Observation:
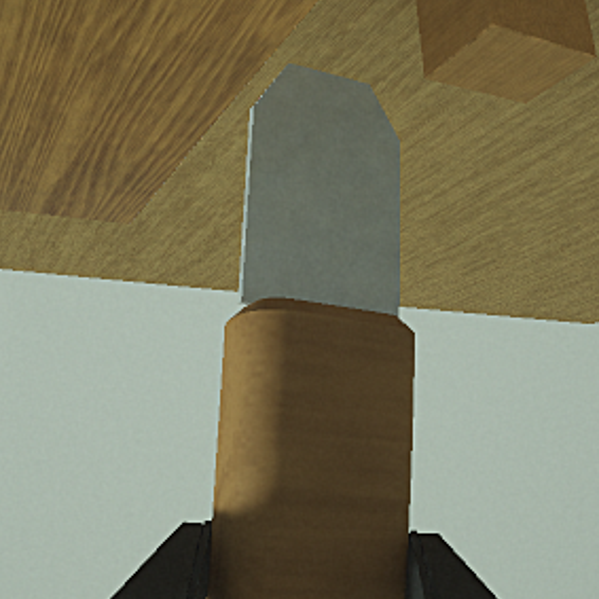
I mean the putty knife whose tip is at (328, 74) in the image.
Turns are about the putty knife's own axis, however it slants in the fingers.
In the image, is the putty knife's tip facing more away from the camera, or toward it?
Away
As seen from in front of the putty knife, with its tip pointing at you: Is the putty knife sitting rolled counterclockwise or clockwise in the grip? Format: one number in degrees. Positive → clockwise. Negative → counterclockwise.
-24
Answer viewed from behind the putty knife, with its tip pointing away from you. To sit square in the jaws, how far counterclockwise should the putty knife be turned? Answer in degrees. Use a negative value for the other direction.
24
